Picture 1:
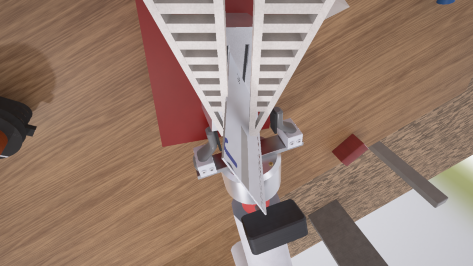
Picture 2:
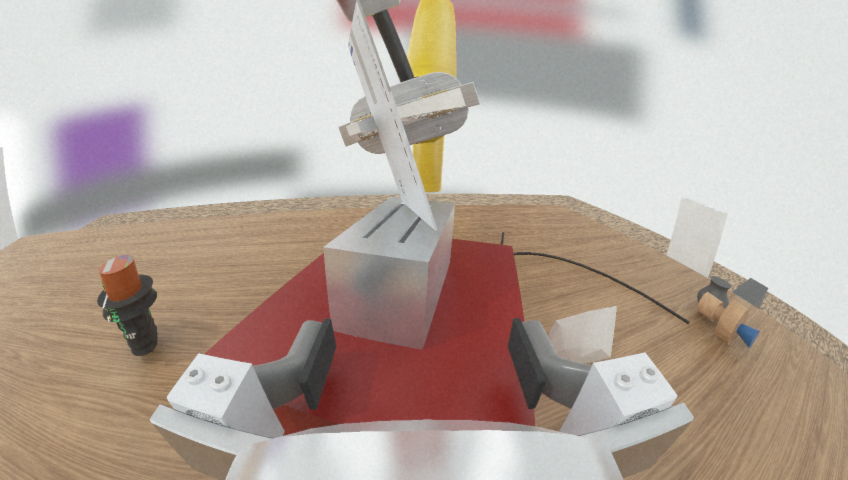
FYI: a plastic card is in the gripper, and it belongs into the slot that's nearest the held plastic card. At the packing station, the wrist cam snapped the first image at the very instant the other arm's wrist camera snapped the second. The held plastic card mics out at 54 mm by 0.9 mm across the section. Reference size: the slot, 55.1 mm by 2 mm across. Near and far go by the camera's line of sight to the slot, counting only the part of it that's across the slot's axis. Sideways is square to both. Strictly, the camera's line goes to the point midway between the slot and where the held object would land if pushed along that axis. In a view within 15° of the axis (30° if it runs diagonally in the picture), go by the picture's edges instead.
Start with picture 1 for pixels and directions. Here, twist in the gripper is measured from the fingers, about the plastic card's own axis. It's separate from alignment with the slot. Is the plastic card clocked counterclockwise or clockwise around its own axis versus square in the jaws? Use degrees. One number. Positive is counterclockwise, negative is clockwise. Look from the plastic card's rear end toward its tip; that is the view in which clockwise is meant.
23
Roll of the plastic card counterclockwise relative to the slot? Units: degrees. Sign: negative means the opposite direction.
28
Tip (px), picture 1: (244, 84)
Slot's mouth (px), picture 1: (243, 83)
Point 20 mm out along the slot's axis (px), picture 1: (254, 96)
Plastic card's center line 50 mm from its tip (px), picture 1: (246, 134)
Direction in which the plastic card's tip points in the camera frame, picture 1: [0.00, -0.72, 0.70]
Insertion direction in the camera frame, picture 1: [-0.34, -0.62, 0.71]
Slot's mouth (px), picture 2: (417, 220)
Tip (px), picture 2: (416, 213)
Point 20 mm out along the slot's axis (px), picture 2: (419, 175)
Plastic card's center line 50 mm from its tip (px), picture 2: (379, 103)
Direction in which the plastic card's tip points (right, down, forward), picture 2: [0.31, 0.87, 0.38]
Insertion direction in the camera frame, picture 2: [-0.05, 0.93, 0.36]
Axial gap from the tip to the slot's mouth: 3.0 mm
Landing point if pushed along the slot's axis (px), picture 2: (416, 219)
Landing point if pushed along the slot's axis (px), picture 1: (243, 82)
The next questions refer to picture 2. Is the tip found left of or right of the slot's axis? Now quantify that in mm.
Left, 0.3 mm
